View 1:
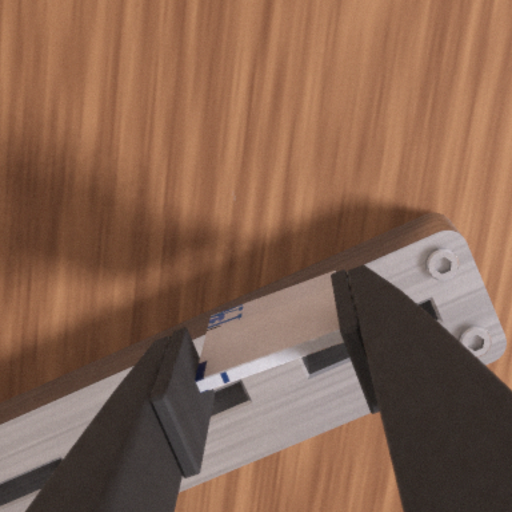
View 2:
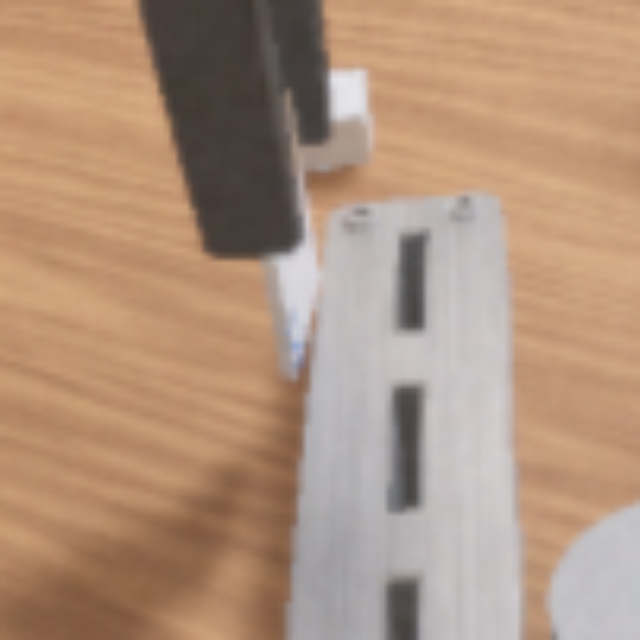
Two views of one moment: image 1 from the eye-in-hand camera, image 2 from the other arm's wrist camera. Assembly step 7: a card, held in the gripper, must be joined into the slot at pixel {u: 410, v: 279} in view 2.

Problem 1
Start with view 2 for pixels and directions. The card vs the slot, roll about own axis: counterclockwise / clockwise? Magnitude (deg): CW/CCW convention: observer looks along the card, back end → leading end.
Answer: Clockwise, 4°
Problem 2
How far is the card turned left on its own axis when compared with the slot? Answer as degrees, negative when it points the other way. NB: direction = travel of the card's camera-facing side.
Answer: 4
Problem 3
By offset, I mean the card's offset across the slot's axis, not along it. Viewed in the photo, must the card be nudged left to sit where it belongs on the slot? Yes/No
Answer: No
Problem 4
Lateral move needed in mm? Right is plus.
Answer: 16.3 mm
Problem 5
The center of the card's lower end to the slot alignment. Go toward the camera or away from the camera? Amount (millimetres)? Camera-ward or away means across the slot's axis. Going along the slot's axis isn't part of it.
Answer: Away, 10.4 mm
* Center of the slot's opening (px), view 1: [369, 338]
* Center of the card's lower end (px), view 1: [274, 298]
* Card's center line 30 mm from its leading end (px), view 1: [272, 356]
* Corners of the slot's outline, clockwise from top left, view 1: [300, 356], [430, 300], [439, 320], [309, 375]
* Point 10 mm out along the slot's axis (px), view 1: [374, 357]
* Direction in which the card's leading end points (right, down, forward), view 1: [0.02, -0.28, 0.96]
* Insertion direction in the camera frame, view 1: [0.02, -0.28, 0.96]
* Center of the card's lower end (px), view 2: [301, 325]
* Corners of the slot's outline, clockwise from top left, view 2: [398, 233], [425, 231], [423, 329], [393, 331]
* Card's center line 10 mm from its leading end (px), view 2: [291, 265]
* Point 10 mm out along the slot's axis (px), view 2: [402, 221]
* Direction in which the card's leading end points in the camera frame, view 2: [0.02, 0.78, 0.63]
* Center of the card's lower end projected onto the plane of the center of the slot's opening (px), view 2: [303, 337]
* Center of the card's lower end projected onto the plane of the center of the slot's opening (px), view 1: [274, 295]
